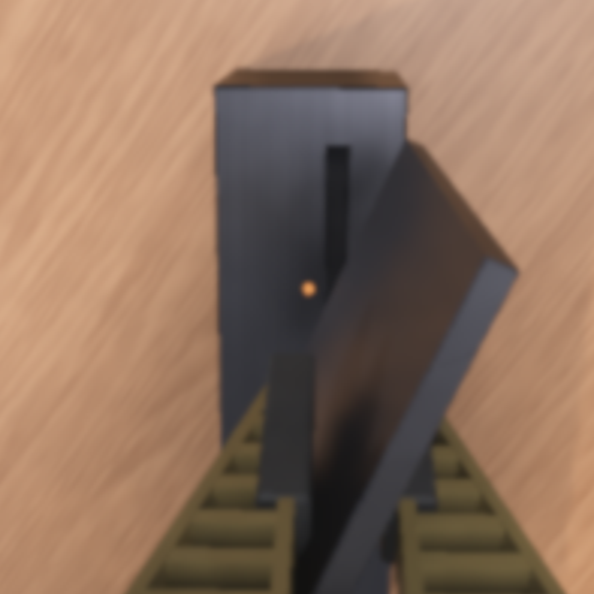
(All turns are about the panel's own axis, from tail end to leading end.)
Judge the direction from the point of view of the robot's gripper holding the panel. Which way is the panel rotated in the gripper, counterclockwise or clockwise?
Clockwise
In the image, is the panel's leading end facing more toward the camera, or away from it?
Away
